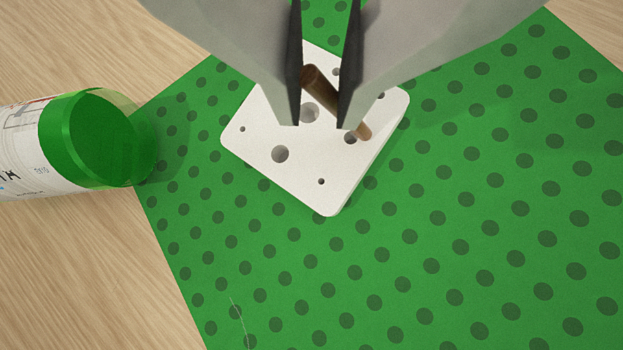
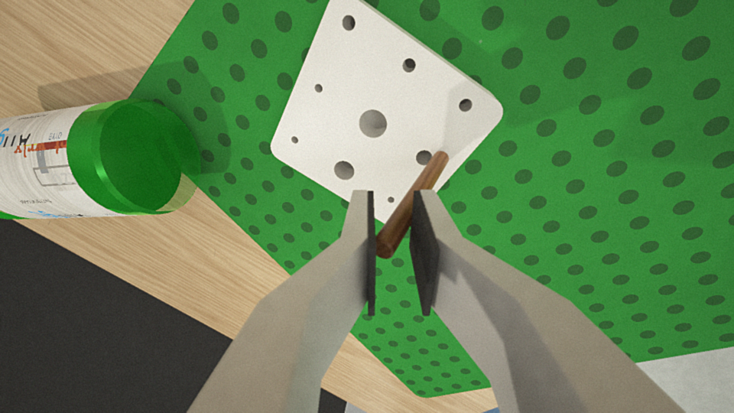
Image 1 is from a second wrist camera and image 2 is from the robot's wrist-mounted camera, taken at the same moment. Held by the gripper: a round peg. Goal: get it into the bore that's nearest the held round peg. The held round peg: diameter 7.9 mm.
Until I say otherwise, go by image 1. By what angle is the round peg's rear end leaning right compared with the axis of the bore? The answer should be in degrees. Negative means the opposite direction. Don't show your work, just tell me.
-15.9

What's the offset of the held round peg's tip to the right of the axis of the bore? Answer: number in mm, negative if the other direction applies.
8.2

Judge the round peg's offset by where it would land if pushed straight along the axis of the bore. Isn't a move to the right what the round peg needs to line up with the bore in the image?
No
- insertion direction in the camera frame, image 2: [0.19, -0.52, 0.83]
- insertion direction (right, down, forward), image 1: [0.18, 0.16, 0.97]
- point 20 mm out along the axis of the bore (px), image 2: (423, 175)
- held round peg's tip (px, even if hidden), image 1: (365, 134)
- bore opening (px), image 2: (424, 157)

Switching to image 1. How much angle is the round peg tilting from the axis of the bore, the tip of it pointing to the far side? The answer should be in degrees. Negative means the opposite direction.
2.4
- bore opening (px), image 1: (350, 137)
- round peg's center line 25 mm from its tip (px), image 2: (425, 181)
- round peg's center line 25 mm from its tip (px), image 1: (352, 121)
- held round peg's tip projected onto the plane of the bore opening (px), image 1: (365, 135)
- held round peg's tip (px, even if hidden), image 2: (441, 158)

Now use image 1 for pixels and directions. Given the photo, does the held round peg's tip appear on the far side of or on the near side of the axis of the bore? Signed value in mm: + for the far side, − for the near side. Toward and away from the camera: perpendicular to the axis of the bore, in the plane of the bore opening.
0.9

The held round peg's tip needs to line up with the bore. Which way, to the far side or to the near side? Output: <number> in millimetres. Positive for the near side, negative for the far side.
0.9
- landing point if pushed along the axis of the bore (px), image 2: (441, 156)
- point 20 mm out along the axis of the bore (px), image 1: (349, 125)

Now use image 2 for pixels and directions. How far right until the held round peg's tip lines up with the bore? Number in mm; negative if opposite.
-8.2

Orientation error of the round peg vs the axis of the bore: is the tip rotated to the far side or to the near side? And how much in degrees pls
1.3° to the near side
